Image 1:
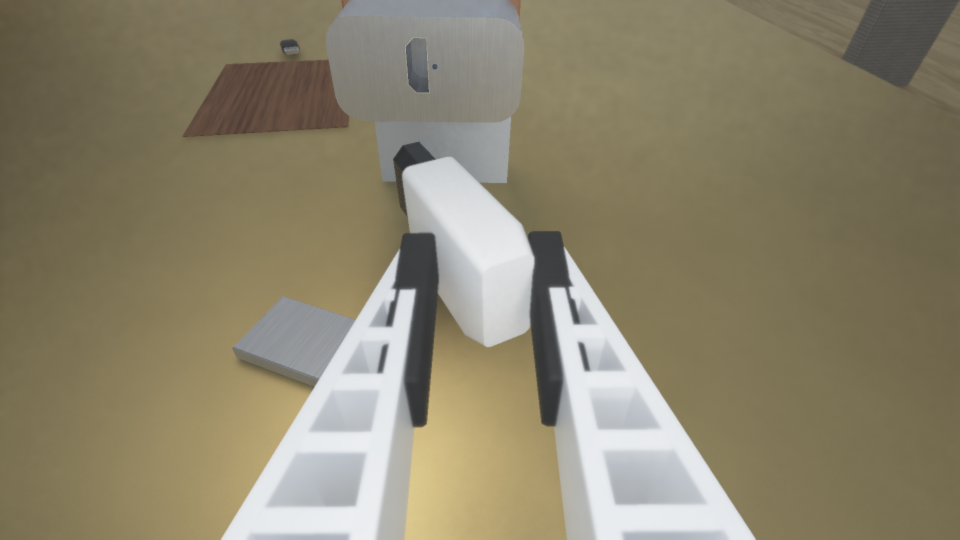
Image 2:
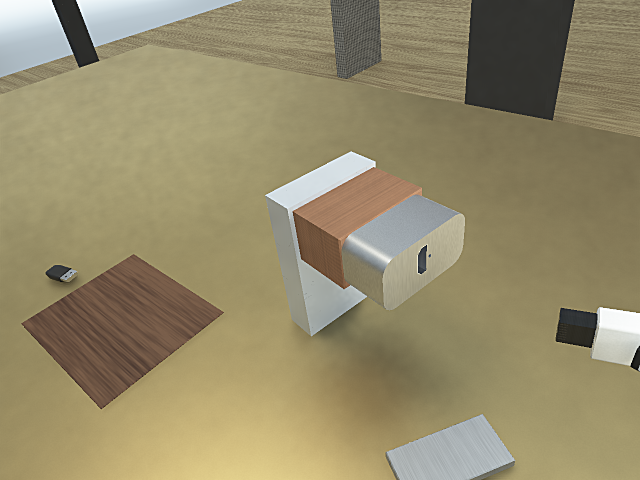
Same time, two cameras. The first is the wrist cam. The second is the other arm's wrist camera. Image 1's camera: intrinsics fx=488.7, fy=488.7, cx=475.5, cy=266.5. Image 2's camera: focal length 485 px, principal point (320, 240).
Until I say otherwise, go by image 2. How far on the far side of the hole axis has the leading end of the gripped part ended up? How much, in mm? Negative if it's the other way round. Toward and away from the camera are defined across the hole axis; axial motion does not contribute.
+3.4
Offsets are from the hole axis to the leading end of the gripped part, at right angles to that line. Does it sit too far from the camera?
Yes.
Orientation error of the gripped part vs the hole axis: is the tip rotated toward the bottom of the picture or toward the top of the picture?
Down
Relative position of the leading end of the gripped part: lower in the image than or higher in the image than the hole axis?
Higher
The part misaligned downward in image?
No
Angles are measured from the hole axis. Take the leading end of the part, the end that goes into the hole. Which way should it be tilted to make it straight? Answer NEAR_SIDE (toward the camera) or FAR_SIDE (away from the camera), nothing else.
FAR_SIDE
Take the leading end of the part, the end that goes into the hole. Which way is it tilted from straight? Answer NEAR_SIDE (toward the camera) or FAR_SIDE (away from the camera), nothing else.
NEAR_SIDE
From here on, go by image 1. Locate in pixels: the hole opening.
(417, 66)
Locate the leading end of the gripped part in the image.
(409, 180)
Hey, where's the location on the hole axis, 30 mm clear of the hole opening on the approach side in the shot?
(409, 98)
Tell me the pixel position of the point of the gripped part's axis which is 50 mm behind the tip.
(503, 298)
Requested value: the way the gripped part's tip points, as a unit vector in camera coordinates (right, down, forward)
[-0.44, -0.56, 0.70]
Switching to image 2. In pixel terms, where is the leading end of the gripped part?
(557, 326)
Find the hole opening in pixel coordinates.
(422, 260)
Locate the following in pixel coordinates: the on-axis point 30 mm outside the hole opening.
(463, 284)
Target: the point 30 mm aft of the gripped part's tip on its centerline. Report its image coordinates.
(628, 339)
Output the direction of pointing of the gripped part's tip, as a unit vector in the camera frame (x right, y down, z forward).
[-0.90, -0.12, 0.42]
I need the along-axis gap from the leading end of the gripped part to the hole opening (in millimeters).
81.5 mm
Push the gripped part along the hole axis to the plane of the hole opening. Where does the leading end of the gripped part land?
(428, 256)
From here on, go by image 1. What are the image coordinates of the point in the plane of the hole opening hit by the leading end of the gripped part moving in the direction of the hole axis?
(431, 65)
